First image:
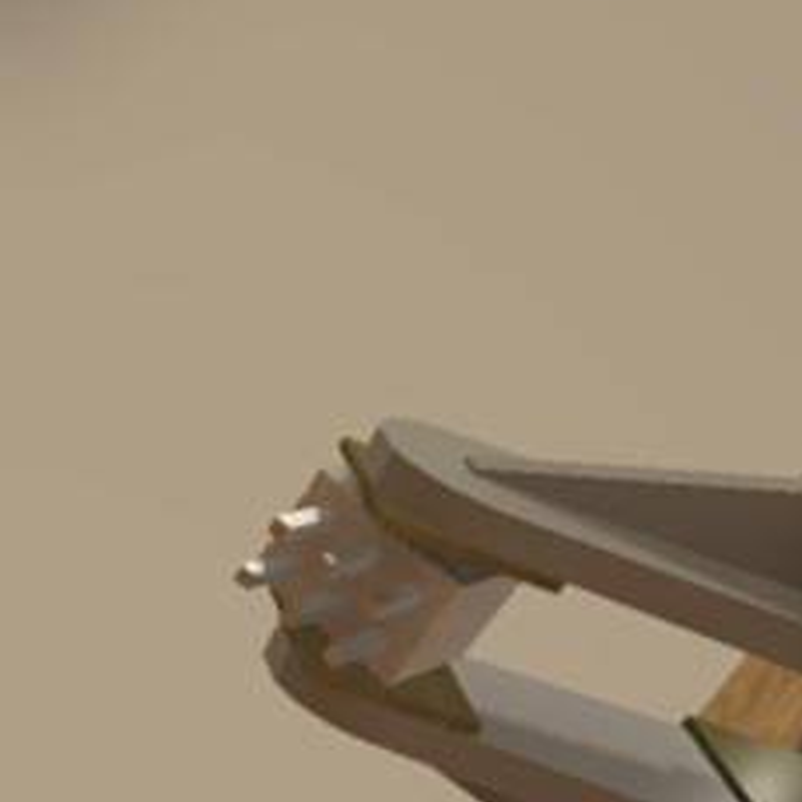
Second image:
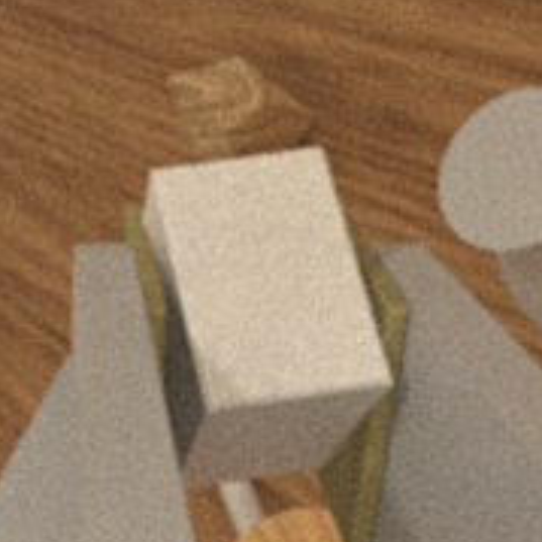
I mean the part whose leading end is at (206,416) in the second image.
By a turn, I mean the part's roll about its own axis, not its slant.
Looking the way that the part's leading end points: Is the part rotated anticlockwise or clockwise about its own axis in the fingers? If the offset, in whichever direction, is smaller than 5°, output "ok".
anticlockwise

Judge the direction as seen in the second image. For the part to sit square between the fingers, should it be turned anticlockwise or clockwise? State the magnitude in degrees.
9.0° clockwise

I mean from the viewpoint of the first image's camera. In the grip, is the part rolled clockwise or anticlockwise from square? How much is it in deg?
9.0° clockwise
